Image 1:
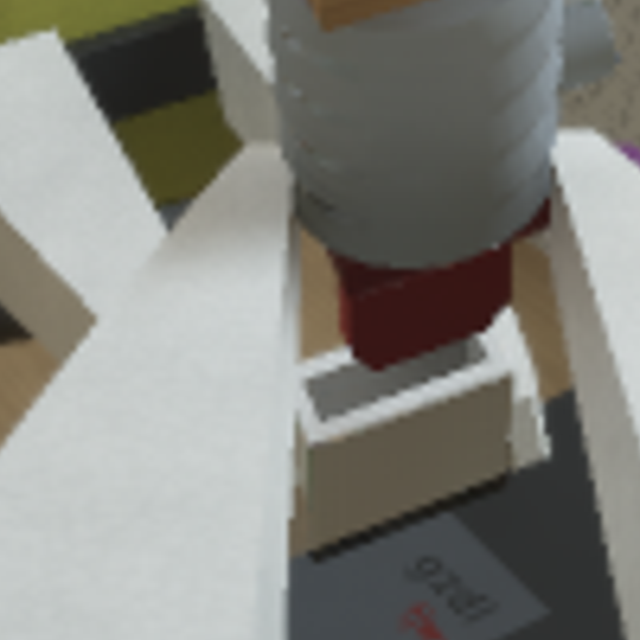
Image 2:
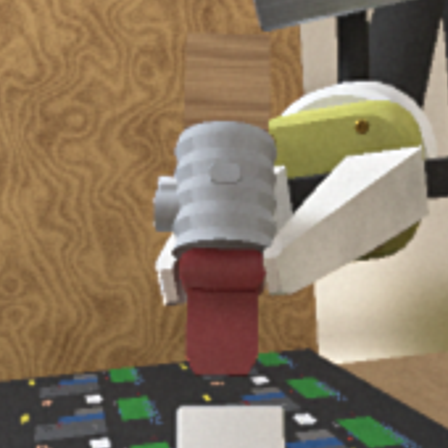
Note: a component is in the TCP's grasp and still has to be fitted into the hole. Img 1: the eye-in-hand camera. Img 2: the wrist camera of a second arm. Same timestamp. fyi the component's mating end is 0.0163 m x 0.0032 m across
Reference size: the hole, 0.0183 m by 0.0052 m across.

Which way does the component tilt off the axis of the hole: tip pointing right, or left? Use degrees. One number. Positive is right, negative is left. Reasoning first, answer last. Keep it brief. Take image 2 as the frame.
Tip at (221, 375)
50 mm back along its center line: (225, 169)
If it were straight, that would be at (219, 170)
The difference has a component of 6.3 px right
At about 4.19 px/mm, that's 6.3 / 4.19 = 1.5 mm
Its tail end leans asin(1.5 / 50) = 2° that way, so its tip points left
So: -2

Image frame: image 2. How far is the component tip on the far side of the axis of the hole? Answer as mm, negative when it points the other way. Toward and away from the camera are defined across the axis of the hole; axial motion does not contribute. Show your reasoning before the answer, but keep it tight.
Image 2: tip at (221, 375), hole at (230, 410)
Image 1: tip at (427, 341), hole at (396, 369)
Let g be the gap along the axis, d the offset away from image 2's camera, and s the offset to the right in image 2
s ≈ -1.9 mm
In image 2 it looks 8.0 mm out along the axis: 0.99 g - 0.16 d = 8.0
In image 1 it looks 2.6 mm out along the axis: 0.53 g - 0.79 d - 0.32 s = 2.6
Solving: g = 8.6 mm, d = 3.3 mm
So: 3.3

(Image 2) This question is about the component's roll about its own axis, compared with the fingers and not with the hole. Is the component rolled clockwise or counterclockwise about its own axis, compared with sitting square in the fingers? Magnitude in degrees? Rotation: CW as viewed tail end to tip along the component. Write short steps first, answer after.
Across its tip, its midline runs from (195, 374) to (247, 375)
Square in the fingers, that would run from (197, 376) to (246, 373)
So it's rolled about 20° counterclockwise
So: 20° counterclockwise
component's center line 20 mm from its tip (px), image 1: (423, 217)
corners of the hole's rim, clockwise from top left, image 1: (301, 380), (469, 318), (490, 359), (320, 423)
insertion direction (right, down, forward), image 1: [-0.02, 0.73, 0.68]
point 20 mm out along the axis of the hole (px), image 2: (229, 322)
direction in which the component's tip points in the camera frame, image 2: [-0.01, 0.97, -0.22]
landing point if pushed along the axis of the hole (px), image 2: (221, 412)
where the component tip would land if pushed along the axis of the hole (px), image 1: (426, 389)

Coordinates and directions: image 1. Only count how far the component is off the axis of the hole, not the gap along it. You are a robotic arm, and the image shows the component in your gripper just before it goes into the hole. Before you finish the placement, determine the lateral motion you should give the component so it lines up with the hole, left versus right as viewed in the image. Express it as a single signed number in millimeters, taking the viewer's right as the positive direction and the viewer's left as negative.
-3.0 mm
